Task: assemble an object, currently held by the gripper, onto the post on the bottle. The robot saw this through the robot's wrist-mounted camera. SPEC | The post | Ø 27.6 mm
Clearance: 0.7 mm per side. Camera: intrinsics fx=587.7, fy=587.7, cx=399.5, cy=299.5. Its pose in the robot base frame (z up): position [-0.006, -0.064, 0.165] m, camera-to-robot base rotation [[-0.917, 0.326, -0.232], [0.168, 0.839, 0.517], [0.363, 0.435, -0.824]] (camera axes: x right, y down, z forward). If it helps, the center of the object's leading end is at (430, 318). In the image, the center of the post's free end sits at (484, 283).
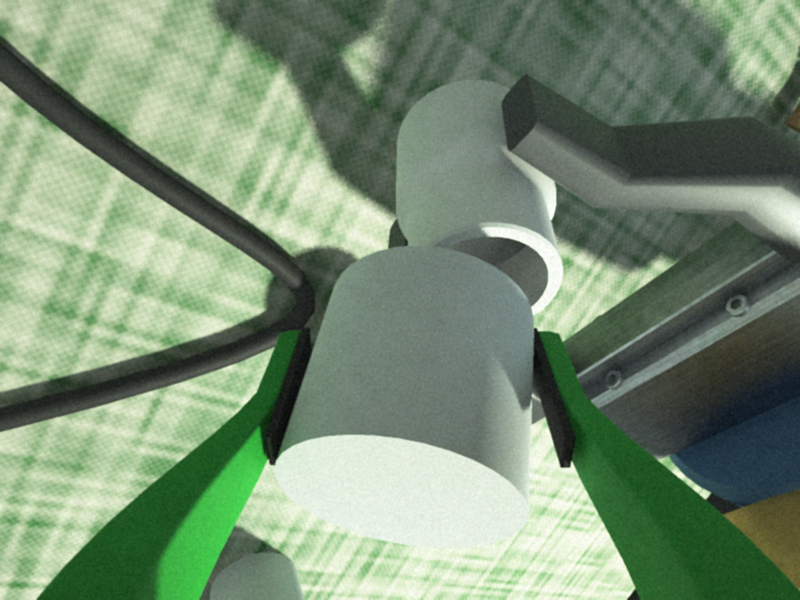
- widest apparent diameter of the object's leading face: 203 px
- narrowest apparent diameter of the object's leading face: 129 px
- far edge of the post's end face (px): (486, 330)
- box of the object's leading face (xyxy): [332, 244, 533, 376]
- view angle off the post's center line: 46.5 deg
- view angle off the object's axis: 50.8 deg
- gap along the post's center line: 8.9 mm
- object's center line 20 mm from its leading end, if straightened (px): (434, 423)
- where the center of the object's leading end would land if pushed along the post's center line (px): (429, 280)
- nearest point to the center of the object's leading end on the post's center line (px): (489, 321)
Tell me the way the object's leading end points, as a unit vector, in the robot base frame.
[-0.55, -0.26, -0.80]
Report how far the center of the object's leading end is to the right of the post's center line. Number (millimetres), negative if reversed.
-9.8
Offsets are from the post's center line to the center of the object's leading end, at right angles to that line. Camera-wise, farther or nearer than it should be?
Nearer
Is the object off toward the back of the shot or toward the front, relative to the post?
Toward the front
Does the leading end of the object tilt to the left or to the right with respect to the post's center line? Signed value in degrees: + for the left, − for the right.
-9.4
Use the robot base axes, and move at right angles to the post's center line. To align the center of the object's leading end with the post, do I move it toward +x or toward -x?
-x
